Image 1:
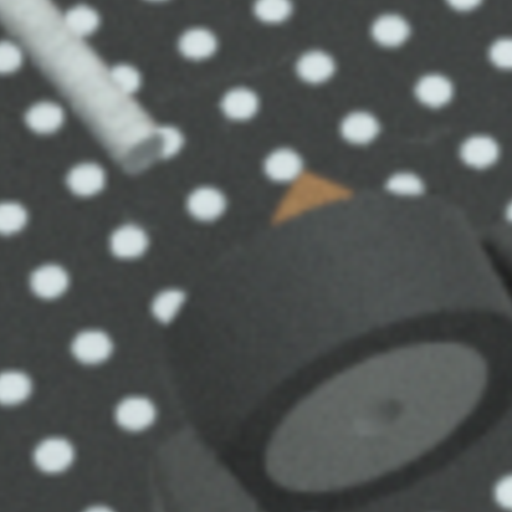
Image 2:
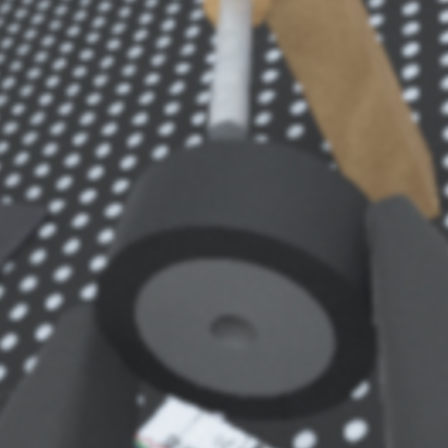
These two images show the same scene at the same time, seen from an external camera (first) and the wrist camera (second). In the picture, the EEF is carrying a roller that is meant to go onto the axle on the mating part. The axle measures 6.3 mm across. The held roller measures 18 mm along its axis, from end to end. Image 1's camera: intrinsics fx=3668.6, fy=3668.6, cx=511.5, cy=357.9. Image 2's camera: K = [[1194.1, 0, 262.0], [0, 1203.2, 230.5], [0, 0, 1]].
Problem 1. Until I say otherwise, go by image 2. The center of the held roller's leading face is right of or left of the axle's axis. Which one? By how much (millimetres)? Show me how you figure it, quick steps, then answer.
Leading end at (257, 239), axle at (227, 135)
Gap along the axis ≈ 27.5 mm
Pushed straight on, it lands at (260, 134)
Its miss has a component of 33.5 px right
Scale that way ≈ 5.99 px/mm
Offset = 33.5 / 5.99 = 5.6 mm
So: right, 5.6 mm
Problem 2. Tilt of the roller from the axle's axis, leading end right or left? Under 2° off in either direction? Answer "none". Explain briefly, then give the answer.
Leading end at (257, 239)
10 mm back along its center line: (244, 289)
If it were straight, that would be at (256, 284)
The difference has a component of 11.3 px left
At about 7.0 px/mm, that's 11.3 / 7.0 = 1.6 mm
Its tail end leans asin(1.6 / 10) = 9° that way, so its leading end points right
So: right
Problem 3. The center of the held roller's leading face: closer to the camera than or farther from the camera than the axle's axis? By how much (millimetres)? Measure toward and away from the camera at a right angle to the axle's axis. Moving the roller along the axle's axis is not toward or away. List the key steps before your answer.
Image 2: leading end at (257, 239), axle at (227, 135)
Image 1: leading end at (313, 297), axle at (144, 153)
Let g be the gap along the axis, d the offset away from image 2's camera, and s the offset to the right in image 2
s ≈ 5.6 mm
In image 2 it looks 15.0 mm out along the axis: 0.56 g + 0.83 d - 0.02 s = 15.0
In image 1 it looks 25.5 mm out along the axis: 0.86 g + 0.36 d + 0.36 s = 25.5
Solving: g = 27.4 mm, d = -0.3 mm
So: closer, 0.3 mm
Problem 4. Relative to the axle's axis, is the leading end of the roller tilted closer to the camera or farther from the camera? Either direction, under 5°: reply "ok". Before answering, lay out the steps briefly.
If it were straight, the roller would be seen about 39° from end-on
It's seen about 46° from end-on
Its tail end leans 46 - 39 = 7° farther from the camera, so its leading end points closer to the camera
So: closer
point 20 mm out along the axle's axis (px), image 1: (239, 266)
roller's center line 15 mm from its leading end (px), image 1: (366, 397)
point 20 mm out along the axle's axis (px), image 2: (222, 209)
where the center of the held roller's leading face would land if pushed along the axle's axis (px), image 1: (182, 142)
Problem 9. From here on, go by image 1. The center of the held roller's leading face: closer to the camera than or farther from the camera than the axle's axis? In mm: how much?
farther, 3.6 mm
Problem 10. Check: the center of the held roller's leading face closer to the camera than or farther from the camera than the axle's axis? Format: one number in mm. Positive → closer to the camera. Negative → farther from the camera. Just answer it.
-3.6
